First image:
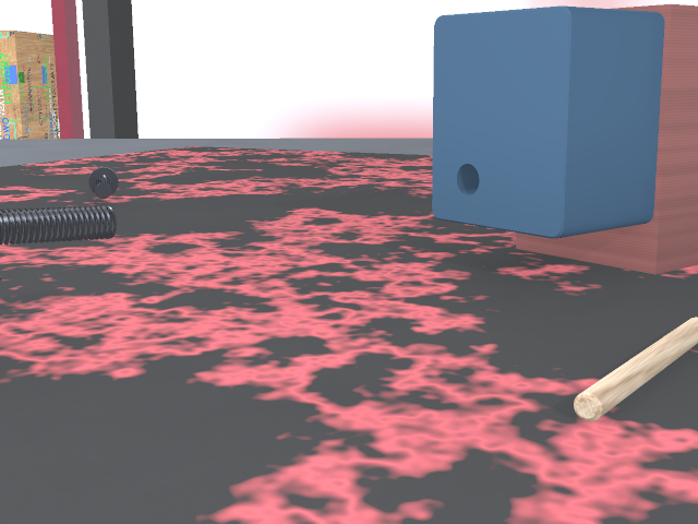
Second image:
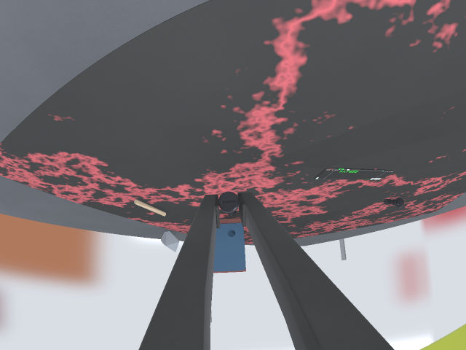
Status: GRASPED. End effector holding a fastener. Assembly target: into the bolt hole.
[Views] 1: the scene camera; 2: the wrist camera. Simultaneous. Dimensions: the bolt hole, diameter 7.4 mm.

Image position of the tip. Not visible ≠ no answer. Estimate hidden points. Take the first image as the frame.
(110, 222)
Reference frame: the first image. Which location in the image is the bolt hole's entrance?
(467, 179)
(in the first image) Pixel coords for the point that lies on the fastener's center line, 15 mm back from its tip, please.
(27, 226)
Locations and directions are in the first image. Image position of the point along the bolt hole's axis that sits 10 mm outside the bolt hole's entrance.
(436, 182)
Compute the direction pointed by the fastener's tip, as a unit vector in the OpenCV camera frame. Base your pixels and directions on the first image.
[0.76, -0.07, 0.65]
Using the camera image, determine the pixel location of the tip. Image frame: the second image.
(231, 211)
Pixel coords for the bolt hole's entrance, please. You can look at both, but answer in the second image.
(231, 233)
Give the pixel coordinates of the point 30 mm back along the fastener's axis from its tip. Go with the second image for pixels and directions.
(229, 203)
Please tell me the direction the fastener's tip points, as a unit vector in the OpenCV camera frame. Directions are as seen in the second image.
[0.05, 0.31, 0.95]
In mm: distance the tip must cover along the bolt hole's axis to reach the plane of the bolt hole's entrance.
87.9 mm
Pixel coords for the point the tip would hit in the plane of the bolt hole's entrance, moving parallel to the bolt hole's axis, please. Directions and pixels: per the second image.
(232, 232)
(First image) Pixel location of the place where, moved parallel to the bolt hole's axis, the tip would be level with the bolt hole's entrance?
(463, 184)
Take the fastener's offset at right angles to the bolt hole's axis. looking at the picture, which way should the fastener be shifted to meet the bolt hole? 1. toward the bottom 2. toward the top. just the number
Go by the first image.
2
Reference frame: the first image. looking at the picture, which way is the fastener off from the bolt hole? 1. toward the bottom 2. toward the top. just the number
1
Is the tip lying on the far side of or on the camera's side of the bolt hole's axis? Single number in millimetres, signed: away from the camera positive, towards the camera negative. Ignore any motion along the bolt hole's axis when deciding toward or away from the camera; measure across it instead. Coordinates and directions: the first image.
1.7
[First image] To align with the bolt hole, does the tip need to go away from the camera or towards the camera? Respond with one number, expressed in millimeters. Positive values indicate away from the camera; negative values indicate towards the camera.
-1.7
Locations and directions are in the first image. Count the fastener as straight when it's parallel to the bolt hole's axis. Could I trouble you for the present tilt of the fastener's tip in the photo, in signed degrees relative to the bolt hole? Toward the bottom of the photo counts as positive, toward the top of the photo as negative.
+3°
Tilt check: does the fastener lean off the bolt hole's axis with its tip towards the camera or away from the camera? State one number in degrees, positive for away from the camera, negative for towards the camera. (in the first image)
3
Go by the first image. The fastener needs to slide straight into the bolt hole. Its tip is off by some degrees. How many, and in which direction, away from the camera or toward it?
3 degrees, away from the camera.
